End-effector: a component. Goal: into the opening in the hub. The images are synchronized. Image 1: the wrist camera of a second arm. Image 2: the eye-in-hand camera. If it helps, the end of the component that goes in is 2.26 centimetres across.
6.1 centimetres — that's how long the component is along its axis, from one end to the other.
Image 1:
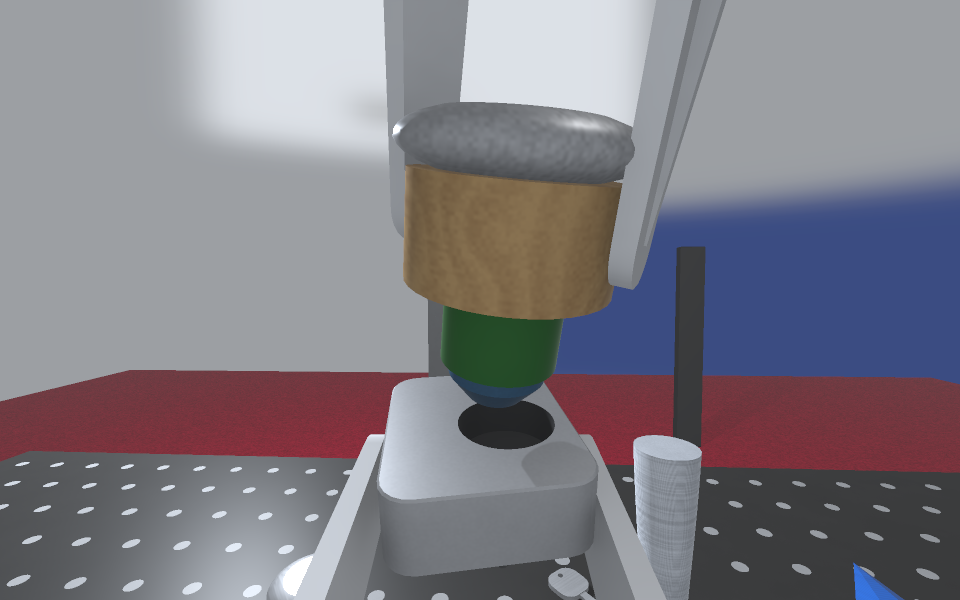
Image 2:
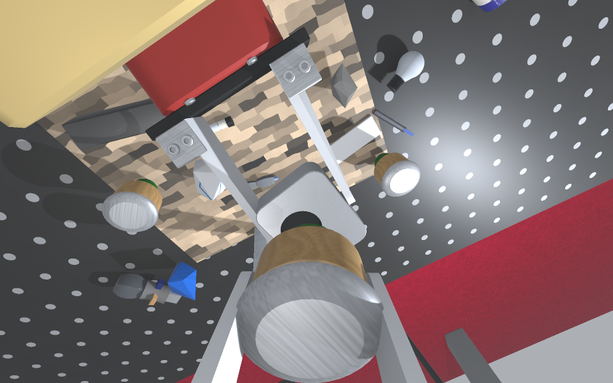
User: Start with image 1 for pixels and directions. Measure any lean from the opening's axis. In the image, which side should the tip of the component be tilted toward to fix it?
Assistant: Right
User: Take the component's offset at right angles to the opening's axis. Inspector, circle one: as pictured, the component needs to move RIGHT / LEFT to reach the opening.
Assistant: Right
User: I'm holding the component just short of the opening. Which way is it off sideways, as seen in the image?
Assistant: Left.
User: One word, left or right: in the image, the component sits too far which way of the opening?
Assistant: left
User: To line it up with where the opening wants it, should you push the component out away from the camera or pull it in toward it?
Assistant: Pull in
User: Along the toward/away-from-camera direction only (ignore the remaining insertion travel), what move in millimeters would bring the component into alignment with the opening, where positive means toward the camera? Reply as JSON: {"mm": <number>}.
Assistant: {"mm": 3}
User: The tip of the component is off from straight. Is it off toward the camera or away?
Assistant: away
